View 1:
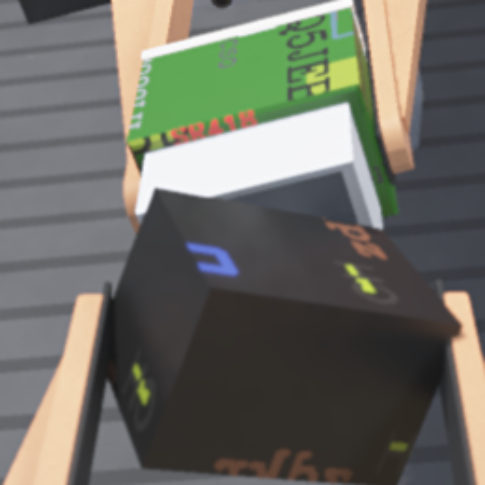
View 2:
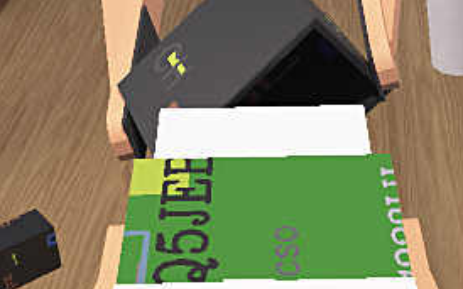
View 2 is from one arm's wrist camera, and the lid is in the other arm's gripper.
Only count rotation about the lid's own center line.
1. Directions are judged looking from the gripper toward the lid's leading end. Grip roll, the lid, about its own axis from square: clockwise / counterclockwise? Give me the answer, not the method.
Clockwise
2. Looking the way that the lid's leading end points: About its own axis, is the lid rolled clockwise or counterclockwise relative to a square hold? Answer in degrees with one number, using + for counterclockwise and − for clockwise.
-21
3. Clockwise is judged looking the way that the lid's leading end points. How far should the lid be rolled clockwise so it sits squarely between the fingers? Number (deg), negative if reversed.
-21
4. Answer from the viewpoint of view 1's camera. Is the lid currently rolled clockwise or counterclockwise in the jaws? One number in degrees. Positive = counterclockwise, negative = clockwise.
-21
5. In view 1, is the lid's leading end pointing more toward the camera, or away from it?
Away
